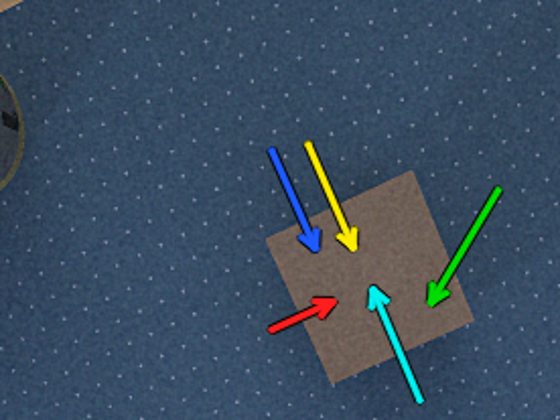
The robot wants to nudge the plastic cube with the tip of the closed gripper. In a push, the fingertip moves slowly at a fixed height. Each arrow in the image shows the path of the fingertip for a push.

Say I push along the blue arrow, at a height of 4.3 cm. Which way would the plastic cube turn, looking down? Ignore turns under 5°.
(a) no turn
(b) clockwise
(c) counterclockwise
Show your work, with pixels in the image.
The push goes from (271, 150) to (315, 248).
In the image, it goes mostly down.
The center of mass is at (370, 282).
The push's line passes left of the center of mass.
Pushing down, left of the center of mass, turns it counterclockwise.
Answer: c
